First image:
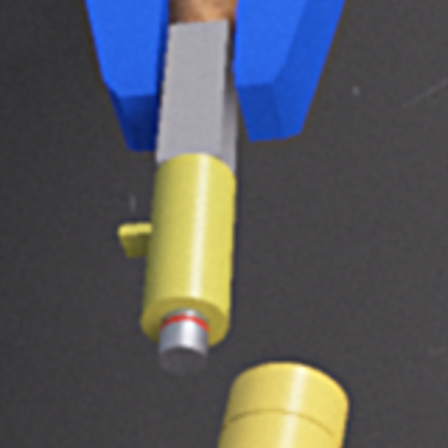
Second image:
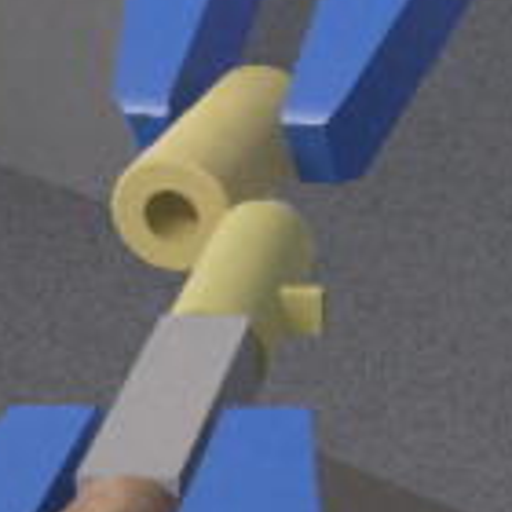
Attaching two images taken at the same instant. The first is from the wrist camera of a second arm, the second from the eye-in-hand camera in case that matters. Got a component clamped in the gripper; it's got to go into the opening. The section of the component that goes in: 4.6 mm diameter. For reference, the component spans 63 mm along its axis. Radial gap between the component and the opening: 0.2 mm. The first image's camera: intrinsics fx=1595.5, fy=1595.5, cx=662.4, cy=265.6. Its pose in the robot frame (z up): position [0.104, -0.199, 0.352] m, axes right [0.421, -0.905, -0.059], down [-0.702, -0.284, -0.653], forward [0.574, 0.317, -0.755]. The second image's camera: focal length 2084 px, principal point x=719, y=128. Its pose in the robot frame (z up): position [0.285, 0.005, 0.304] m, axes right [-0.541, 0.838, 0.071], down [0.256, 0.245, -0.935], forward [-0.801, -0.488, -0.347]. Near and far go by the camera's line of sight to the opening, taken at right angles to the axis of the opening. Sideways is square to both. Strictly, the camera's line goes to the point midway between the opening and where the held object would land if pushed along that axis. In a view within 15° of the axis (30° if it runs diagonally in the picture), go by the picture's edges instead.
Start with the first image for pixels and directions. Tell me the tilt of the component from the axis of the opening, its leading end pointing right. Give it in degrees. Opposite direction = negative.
8
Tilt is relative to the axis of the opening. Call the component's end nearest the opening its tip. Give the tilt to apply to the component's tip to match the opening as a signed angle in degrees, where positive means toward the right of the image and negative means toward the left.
-8°
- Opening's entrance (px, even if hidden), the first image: x=289, y=397
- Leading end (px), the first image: x=182, y=360
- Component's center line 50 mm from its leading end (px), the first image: x=206, y=31
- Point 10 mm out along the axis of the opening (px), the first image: x=305, y=318
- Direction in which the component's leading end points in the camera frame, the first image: [0.14, 0.73, -0.66]
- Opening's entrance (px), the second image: x=171, y=216
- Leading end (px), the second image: x=275, y=223
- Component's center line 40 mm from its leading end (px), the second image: x=160, y=465
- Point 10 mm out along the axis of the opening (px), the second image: x=125, y=265
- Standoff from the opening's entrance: 3.3 mm
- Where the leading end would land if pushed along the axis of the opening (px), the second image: x=288, y=207
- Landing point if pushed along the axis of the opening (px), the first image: x=175, y=387
